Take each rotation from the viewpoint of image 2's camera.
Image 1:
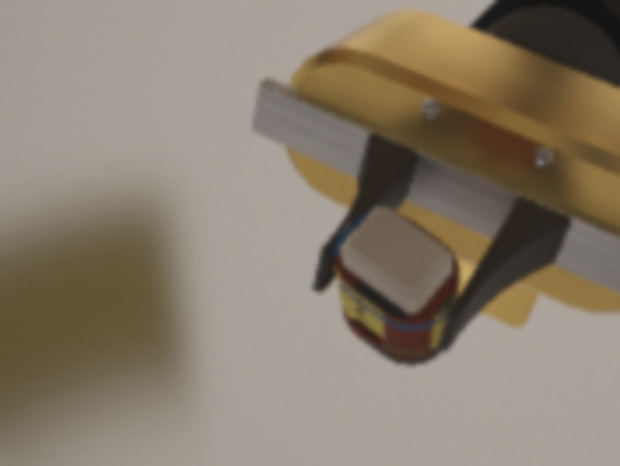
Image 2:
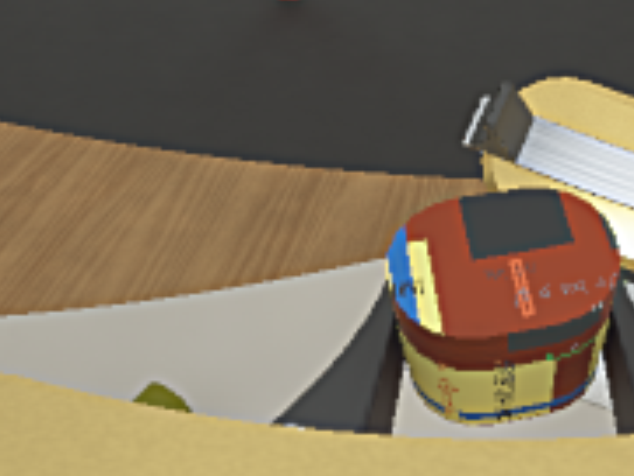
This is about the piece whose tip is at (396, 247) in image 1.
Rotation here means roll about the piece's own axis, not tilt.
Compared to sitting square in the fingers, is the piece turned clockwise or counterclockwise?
Counterclockwise
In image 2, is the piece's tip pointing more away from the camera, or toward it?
Away
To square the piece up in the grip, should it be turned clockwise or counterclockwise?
Clockwise
